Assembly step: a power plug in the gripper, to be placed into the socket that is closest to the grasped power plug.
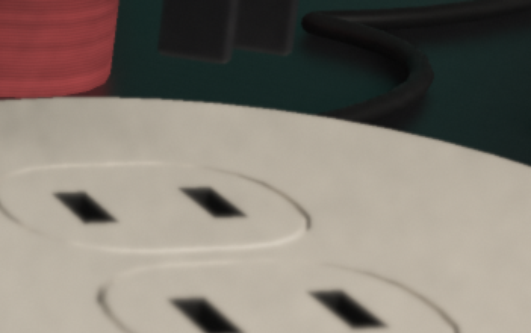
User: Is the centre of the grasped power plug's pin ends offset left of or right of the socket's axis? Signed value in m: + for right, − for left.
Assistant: 0.005
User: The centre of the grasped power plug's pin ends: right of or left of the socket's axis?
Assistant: right
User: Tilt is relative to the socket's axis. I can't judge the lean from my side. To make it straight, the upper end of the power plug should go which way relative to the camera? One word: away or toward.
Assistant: toward
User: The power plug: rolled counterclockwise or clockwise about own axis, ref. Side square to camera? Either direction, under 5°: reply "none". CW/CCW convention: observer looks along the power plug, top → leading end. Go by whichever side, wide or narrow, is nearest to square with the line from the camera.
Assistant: clockwise
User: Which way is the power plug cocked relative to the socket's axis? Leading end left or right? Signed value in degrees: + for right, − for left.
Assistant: 1
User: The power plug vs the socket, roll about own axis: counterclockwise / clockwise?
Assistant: counterclockwise
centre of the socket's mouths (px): [149, 204]
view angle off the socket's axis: 71°
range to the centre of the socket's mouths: 20.7 cm
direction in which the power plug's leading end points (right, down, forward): [-0.08, 0.95, 0.29]
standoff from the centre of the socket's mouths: 0.014 m
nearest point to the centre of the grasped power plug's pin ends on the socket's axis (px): [169, 50]
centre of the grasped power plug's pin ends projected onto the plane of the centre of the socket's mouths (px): [203, 209]
